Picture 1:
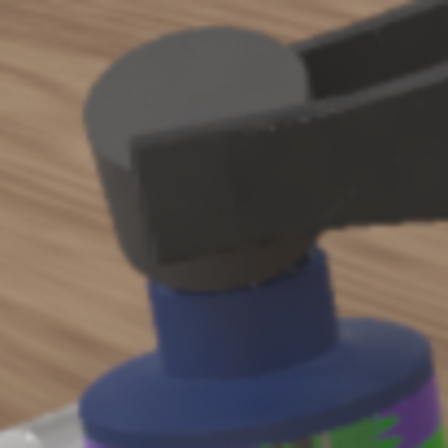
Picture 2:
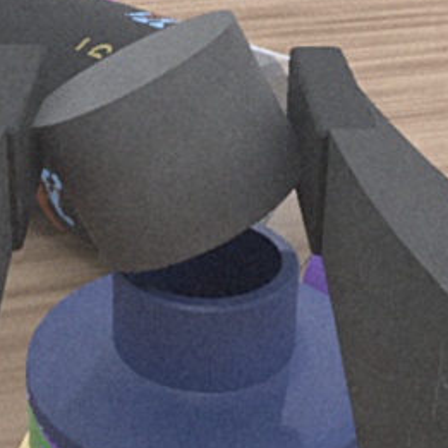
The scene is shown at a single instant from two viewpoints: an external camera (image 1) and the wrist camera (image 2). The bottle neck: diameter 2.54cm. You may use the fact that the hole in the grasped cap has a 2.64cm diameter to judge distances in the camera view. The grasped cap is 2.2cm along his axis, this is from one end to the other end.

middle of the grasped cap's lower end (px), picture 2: [204, 206]
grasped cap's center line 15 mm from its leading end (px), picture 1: [204, 135]
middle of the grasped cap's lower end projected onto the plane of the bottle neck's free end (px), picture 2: [203, 254]
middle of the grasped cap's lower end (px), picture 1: [225, 216]
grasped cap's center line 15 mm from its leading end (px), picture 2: [152, 110]

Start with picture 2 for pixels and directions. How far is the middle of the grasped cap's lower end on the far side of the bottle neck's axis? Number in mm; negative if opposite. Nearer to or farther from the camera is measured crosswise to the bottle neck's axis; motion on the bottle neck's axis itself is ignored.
+0.4

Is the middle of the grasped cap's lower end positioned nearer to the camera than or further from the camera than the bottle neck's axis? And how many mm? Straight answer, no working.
0.4 mm further
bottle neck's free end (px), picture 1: [236, 265]

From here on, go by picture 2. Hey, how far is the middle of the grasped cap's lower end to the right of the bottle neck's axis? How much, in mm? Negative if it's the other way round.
-0.3
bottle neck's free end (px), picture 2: [205, 255]
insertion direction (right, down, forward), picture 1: [0.13, 0.96, 0.25]
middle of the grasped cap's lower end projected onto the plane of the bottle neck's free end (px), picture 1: [233, 266]
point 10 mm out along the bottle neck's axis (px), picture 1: [224, 196]

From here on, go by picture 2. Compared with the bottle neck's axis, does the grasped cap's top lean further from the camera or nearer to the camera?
further

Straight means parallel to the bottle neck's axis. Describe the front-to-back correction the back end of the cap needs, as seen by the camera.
Leaning toward the camera
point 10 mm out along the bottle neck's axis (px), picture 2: [206, 189]
